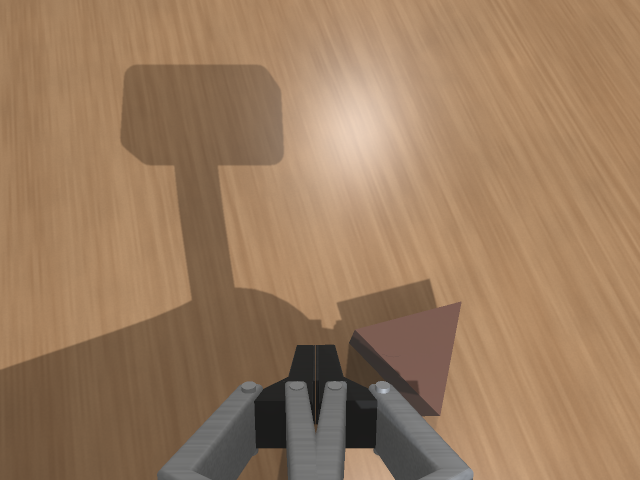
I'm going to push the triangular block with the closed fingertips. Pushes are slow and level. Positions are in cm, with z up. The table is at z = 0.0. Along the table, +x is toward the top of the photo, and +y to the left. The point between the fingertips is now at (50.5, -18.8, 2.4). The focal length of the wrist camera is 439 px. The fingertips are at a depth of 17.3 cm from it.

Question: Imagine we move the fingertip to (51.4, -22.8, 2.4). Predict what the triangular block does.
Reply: It slides, and turns clockwise by about 35° (seen from above).

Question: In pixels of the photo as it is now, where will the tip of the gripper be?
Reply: (414, 341)

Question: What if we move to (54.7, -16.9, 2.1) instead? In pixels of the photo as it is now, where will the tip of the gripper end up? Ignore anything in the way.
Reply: (272, 264)

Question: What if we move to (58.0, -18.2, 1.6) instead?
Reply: (303, 202)

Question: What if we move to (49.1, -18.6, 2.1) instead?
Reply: (311, 403)

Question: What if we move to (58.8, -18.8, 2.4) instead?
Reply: (316, 179)
